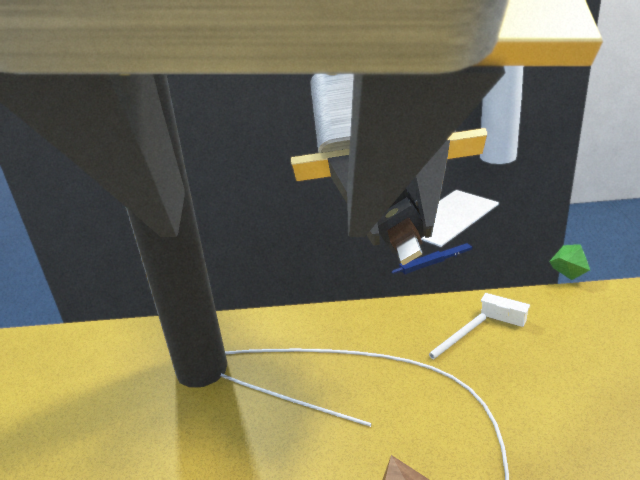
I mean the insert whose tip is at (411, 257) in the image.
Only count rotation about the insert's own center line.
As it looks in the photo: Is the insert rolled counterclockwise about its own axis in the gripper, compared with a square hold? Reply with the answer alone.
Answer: yes
